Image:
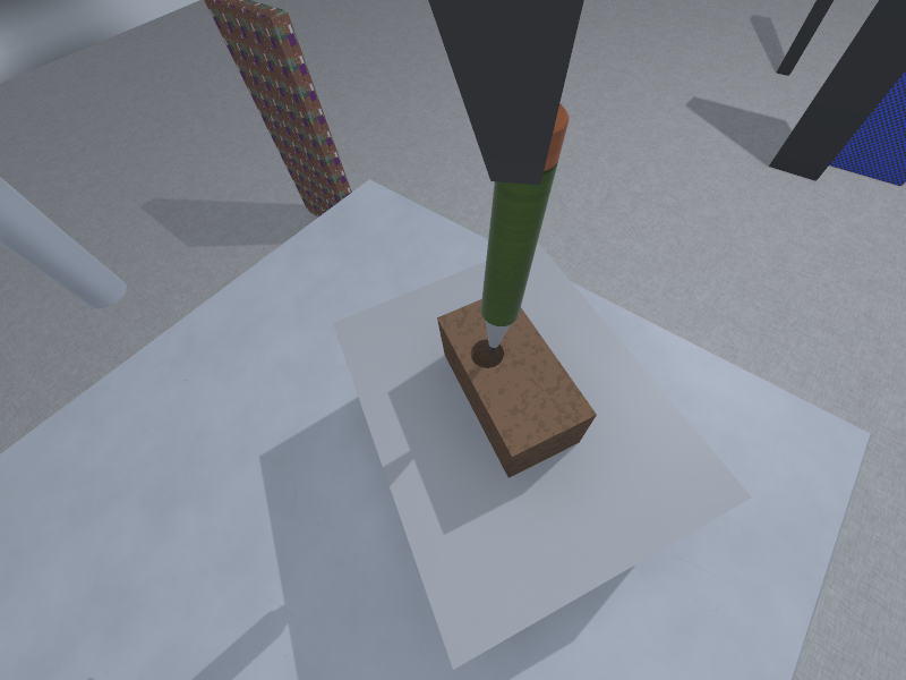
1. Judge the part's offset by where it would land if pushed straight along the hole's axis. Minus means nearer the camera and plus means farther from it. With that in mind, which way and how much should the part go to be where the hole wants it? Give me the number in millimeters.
+3.4 mm
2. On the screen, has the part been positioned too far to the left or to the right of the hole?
It has been positioned too far to the right.
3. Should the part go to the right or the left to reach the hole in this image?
The left
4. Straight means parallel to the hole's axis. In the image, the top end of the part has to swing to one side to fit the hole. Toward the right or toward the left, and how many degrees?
Toward the left, 4.8°
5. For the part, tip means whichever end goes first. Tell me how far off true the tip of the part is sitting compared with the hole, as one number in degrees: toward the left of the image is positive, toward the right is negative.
4.8°
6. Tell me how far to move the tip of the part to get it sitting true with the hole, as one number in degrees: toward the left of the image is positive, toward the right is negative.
-4.8°
